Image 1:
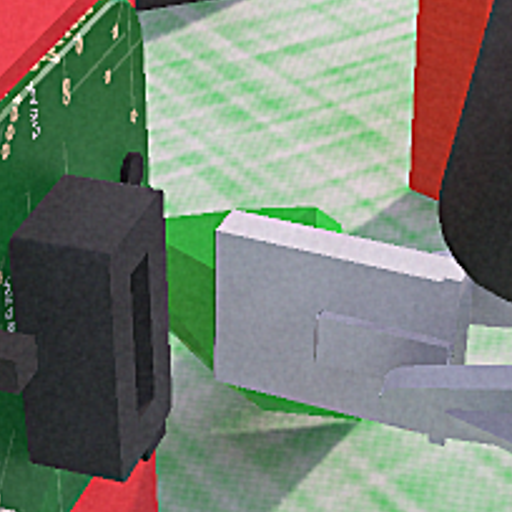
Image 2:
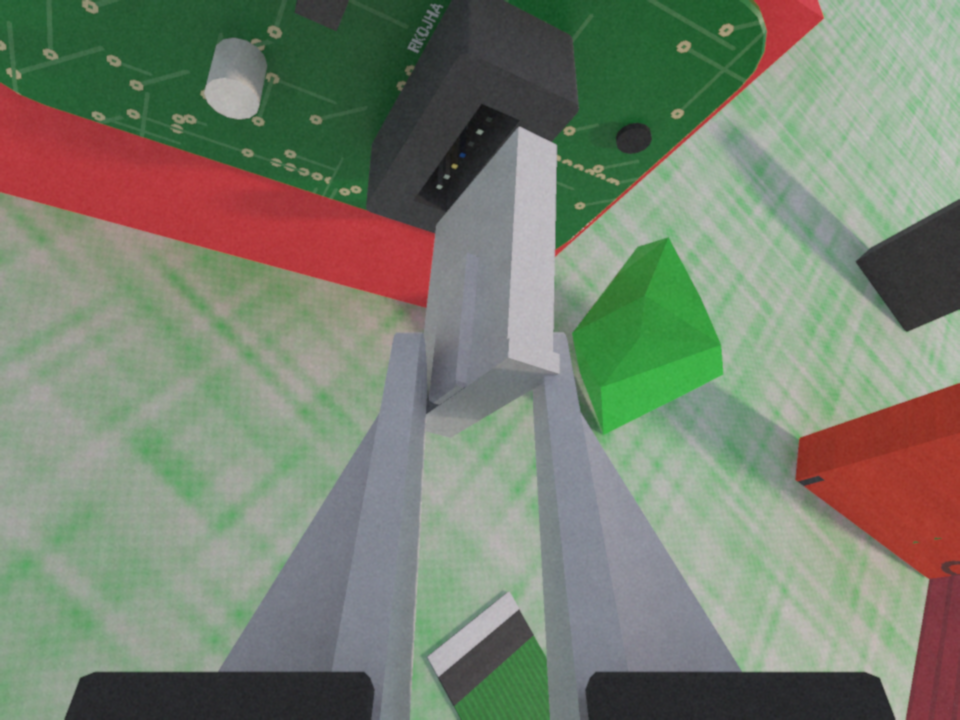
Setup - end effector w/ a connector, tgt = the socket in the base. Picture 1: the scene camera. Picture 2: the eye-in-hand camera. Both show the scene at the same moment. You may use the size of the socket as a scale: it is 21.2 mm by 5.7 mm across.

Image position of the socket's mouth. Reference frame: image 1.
(142, 338)

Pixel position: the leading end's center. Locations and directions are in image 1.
(221, 295)

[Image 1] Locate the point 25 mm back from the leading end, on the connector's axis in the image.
(426, 345)

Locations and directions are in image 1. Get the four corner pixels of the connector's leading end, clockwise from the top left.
(231, 208), (228, 357), (212, 379), (214, 229)

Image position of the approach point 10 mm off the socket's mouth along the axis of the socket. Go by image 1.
(220, 353)

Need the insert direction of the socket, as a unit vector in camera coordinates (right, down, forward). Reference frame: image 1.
[-0.93, -0.18, 0.31]

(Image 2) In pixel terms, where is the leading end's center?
(491, 186)

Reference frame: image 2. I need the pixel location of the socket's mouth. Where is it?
(462, 163)

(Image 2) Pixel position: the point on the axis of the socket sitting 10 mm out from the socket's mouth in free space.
(461, 221)

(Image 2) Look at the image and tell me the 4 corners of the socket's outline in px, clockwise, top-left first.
(481, 103), (520, 120), (446, 212), (413, 200)

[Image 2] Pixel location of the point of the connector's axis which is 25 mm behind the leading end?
(477, 369)

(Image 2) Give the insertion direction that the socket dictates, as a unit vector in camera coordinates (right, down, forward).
[0.00, -0.90, 0.44]

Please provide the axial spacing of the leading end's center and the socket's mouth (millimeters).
10 mm

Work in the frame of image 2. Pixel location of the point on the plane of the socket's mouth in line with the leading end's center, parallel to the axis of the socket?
(490, 124)

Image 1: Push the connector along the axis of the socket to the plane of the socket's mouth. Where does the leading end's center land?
(139, 281)

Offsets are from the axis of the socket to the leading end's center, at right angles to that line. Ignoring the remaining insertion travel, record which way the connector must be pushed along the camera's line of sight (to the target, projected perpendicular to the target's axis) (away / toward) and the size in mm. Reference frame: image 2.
Away, 7 mm

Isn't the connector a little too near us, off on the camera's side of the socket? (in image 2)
Yes

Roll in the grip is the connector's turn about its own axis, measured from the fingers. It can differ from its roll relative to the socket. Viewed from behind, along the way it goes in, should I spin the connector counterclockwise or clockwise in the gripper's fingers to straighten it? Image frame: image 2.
counterclockwise

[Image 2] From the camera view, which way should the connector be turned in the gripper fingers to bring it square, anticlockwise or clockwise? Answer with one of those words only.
anticlockwise

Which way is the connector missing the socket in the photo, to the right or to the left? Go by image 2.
It's missing it to the right.
